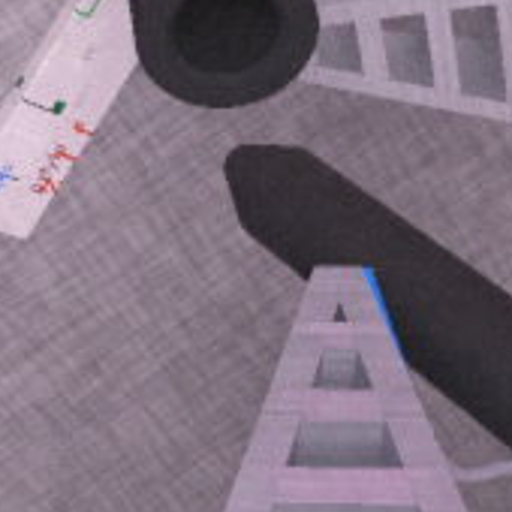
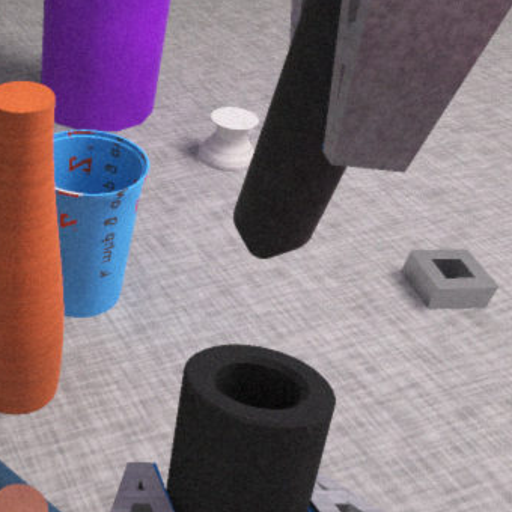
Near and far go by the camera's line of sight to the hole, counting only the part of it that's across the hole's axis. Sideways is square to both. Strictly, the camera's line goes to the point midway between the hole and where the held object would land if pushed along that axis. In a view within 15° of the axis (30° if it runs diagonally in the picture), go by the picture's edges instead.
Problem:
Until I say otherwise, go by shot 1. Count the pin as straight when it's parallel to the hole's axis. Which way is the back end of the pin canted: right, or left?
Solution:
It's canted right.
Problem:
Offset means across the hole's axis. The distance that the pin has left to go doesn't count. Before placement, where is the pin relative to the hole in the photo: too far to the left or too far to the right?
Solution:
It's too far to the left.
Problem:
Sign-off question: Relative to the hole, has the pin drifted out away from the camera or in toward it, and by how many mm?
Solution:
Out away from the camera, 2.1 mm
